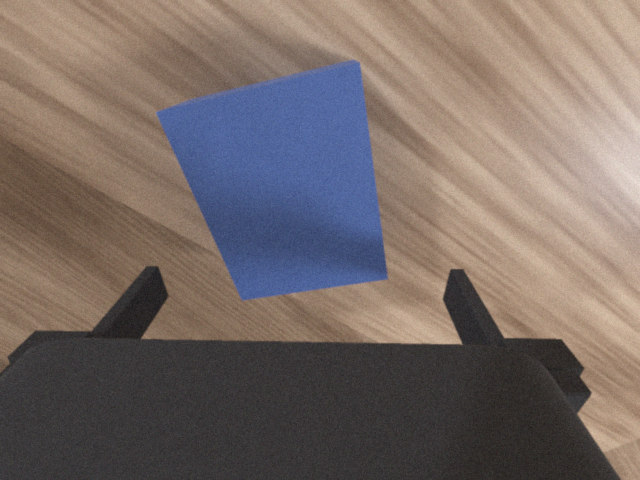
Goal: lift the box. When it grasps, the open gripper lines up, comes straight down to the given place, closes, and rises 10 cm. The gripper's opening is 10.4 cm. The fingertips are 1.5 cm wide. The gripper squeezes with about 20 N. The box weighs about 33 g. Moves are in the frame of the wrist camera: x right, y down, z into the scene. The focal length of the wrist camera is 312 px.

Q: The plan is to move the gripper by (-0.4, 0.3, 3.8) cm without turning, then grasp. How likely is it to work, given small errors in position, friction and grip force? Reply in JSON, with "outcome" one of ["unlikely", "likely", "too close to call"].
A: {"outcome": "unlikely"}

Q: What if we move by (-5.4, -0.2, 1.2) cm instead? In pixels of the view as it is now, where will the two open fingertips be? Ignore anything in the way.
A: (49, 273) and (300, 275)

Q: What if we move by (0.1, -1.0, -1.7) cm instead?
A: (139, 256) and (472, 259)

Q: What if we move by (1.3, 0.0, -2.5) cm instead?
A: (165, 293) and (526, 297)

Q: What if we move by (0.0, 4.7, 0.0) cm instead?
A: (163, 407) and (446, 414)

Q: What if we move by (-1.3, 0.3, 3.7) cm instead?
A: (174, 279) and (387, 281)
